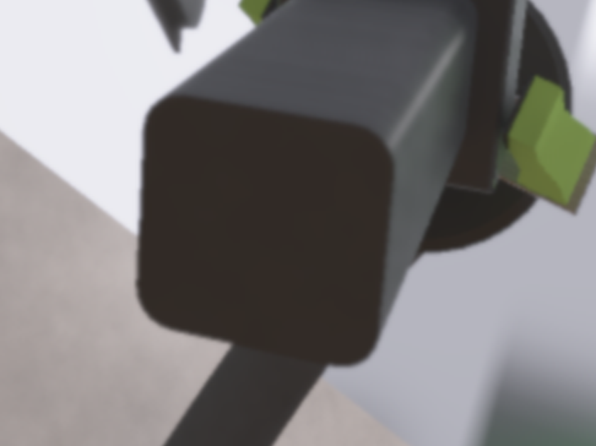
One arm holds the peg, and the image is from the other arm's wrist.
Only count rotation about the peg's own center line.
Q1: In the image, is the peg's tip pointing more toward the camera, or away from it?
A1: Toward

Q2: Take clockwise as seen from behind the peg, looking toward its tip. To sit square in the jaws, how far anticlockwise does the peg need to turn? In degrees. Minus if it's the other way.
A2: 15

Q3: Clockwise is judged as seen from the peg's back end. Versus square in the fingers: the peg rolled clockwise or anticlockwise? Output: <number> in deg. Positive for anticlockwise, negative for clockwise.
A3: -15
